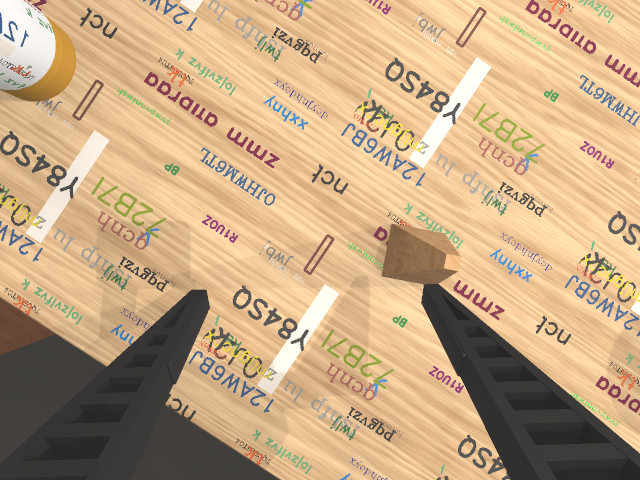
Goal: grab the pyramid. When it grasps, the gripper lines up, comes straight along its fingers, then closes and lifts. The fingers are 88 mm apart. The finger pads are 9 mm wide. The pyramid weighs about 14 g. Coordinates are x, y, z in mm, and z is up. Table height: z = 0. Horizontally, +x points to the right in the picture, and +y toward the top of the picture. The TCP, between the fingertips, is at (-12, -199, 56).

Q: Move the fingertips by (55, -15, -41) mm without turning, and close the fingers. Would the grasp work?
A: No.

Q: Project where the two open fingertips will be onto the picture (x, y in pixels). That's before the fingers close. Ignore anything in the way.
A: (336, 311) and (499, 307)

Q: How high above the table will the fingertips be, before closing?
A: 14 mm

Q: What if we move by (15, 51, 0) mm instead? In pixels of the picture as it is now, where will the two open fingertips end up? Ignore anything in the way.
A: (244, 172) and (459, 169)

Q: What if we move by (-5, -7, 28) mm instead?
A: (164, 335) and (433, 328)
